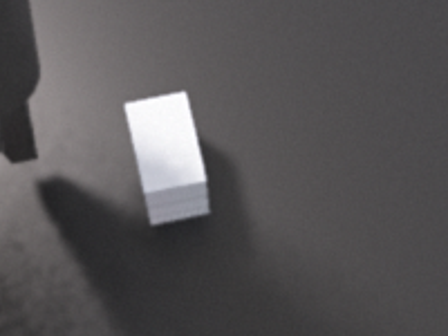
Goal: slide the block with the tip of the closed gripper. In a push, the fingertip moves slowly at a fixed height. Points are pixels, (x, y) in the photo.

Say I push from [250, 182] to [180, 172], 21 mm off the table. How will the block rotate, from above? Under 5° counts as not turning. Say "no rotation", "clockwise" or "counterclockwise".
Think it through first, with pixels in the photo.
In the photo, it goes mostly left.
The center of mass is at [167, 159]. Projected to the push's height, it's at [166, 151].
The push's line passes below the center of mass.
Pushing left, below the center of mass, turns it clockwise.
Answer: clockwise
